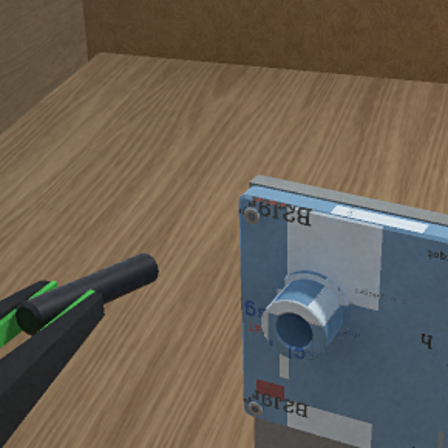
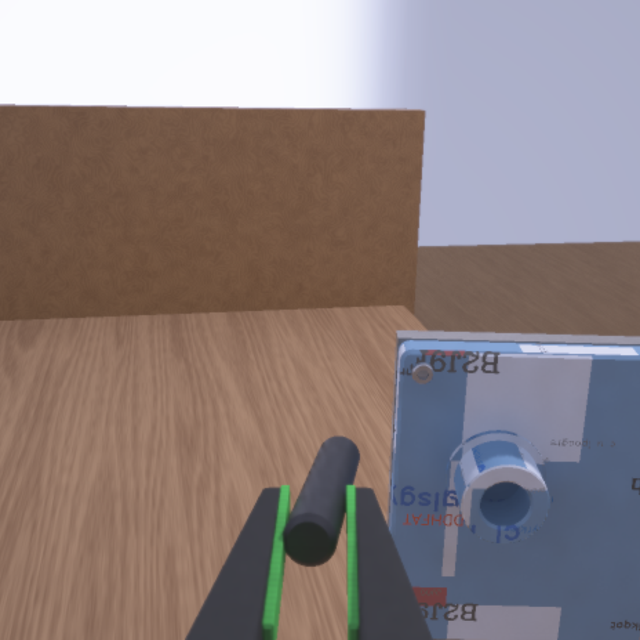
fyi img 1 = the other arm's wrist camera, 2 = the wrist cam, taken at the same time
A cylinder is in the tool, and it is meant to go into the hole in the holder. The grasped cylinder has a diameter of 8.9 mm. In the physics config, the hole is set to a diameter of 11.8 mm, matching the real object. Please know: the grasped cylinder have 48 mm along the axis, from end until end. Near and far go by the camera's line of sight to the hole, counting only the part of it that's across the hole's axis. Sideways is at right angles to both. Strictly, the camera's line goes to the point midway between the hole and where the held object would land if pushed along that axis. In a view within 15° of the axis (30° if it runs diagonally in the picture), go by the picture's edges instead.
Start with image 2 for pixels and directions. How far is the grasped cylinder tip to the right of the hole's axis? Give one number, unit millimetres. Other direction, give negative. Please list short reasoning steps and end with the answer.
Leading end at [339, 455], hole at [505, 505]
Gap along the axis ≈ 12.7 mm
Pushed straight in, it lands at [339, 429]
Its miss has a component of 148.2 px to the left
Scale that way ≈ 4.33 px/mm
Offset = 148.2 / 4.33 = 34.2 mm
Final answer: -34.2
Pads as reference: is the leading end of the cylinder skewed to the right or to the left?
right
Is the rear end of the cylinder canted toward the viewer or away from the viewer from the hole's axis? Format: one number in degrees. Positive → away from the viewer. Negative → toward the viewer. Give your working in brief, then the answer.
Leading end at [339, 455]
30 mm back along its center line: [322, 503]
If it were straight, that would be at [339, 532]
The difference has a component of 29.4 px toward the viewer
At about 4.96 px/mm, that's 29.4 / 4.96 = 5.9 mm
Its rear end leans asin(5.9 / 30) = 11° that way, so its leading end points away from the viewer
Final answer: -11
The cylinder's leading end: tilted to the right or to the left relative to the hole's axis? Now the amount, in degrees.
4° right
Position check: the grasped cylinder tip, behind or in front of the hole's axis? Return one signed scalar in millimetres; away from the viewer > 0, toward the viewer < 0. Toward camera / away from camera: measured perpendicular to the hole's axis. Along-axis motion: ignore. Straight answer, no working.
-27.1
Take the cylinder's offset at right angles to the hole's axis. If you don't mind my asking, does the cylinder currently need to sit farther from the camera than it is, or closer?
farther
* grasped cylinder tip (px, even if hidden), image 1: [148, 267]
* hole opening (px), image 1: [293, 331]
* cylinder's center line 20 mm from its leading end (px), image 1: [101, 287]
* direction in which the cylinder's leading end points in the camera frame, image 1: [0.46, -0.27, 0.85]
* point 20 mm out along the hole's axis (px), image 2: [523, 554]
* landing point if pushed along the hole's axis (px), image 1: [171, 247]
